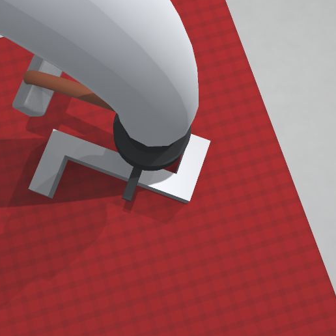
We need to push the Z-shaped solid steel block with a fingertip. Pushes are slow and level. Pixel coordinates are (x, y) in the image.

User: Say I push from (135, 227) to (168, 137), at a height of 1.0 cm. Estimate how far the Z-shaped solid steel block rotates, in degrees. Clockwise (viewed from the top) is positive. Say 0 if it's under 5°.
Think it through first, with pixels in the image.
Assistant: In the image, it goes mostly up.
The center of mass is at (120, 166).
The push's line passes right of the center of mass.
Pushing up, right of the center of mass, turns it counterclockwise.
Answer: -38
